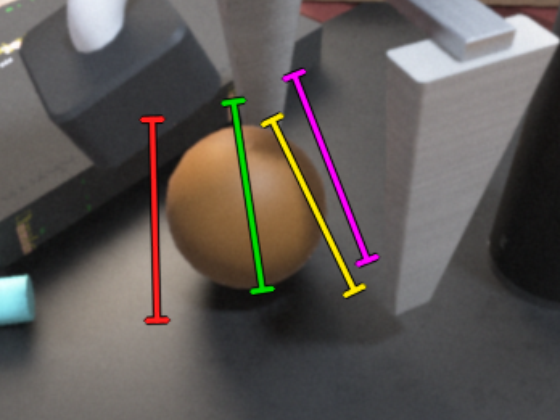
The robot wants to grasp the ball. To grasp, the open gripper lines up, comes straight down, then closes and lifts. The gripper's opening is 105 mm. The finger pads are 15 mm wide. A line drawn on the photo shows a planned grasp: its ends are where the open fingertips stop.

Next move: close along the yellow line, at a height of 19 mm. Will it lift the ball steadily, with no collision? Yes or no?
No
